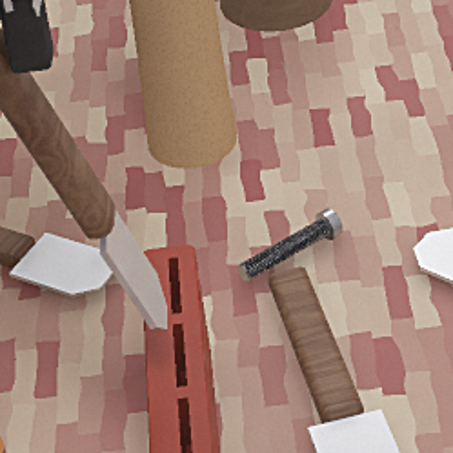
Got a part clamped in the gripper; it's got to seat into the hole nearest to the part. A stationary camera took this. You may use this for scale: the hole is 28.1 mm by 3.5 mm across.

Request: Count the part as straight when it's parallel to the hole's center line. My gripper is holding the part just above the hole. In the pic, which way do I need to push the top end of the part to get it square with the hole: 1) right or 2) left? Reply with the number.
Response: 1
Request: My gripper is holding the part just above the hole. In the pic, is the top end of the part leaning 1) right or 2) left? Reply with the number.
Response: 2
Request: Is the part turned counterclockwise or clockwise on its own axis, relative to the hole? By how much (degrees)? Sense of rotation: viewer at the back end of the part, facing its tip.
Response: 0°
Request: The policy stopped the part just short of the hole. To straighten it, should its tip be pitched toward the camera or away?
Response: Its tip should be pitched away from the camera.
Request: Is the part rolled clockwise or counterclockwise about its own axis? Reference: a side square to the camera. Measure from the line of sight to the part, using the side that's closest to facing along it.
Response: clockwise
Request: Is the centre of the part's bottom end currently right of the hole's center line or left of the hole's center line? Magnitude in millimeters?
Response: left, 2 mm
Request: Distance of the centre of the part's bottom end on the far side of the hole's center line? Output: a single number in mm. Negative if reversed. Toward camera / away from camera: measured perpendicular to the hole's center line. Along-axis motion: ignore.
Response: -6
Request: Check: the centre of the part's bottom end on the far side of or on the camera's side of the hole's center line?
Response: camera's side
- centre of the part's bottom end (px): (166, 318)
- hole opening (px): (179, 354)
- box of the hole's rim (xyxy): [172, 323, 187, 387]
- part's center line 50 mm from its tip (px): (86, 198)
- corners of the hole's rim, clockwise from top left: (172, 324), (182, 323), (187, 386), (176, 387)
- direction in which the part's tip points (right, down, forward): [0.43, 0.70, 0.56]
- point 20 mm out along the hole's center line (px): (172, 311)
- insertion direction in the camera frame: [0.10, 0.70, 0.70]
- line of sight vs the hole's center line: 43°
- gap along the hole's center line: 23 mm
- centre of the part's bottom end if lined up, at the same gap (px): (170, 304)
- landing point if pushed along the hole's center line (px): (175, 368)
